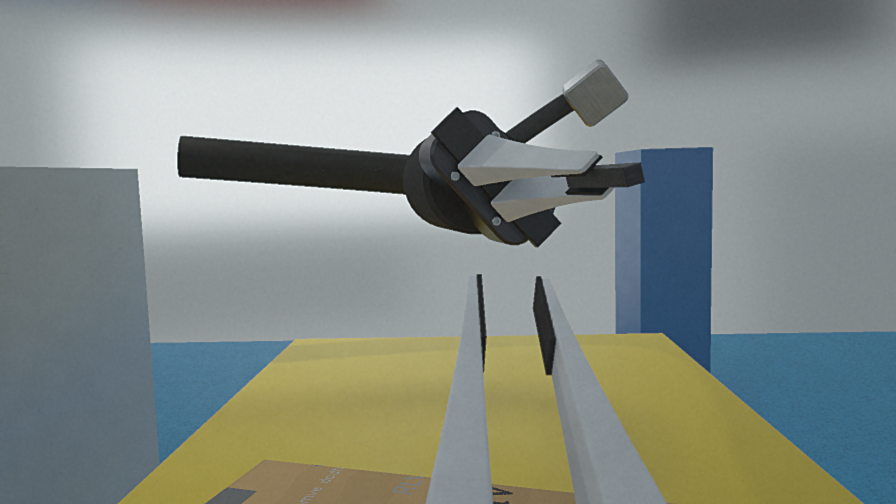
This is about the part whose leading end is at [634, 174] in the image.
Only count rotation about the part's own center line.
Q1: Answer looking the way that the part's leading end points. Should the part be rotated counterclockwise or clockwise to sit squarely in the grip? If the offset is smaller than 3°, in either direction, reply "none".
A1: clockwise

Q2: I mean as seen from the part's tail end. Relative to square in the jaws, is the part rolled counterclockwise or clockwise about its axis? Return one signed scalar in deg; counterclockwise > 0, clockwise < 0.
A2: 29

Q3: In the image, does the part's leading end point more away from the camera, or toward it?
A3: toward

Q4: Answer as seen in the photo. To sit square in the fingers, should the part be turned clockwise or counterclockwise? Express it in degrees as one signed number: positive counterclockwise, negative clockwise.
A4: 29
